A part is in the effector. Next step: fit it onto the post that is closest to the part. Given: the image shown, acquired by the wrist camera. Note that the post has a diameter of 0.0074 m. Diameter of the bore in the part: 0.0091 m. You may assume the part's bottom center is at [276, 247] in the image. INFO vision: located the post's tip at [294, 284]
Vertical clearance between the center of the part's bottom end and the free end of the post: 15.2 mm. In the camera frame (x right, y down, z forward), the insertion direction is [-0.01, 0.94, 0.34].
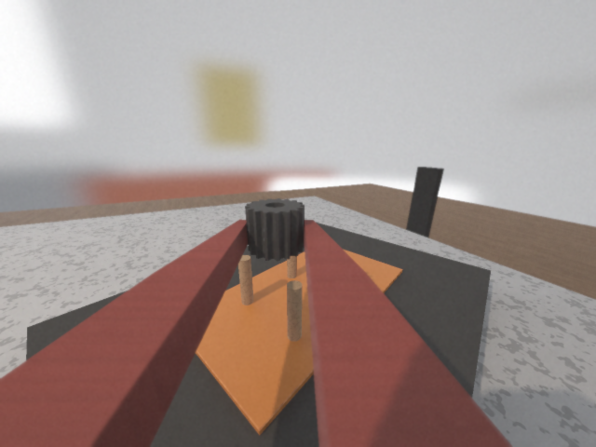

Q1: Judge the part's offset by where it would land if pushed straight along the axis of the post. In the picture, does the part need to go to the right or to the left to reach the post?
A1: It needs to go to the right.
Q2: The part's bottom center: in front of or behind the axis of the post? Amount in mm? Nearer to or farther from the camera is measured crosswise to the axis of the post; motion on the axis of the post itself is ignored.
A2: 9 mm behind
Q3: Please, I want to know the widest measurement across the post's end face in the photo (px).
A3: 16
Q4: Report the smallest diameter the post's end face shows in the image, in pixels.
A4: 9
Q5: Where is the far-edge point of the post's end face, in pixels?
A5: [294, 280]
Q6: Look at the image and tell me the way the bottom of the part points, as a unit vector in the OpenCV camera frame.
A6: [-0.01, 0.94, 0.34]
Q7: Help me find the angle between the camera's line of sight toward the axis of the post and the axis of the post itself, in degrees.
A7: 56
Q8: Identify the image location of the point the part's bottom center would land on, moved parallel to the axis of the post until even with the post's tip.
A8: [277, 275]
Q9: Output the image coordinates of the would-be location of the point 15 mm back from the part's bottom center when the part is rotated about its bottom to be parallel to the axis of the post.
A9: [275, 218]
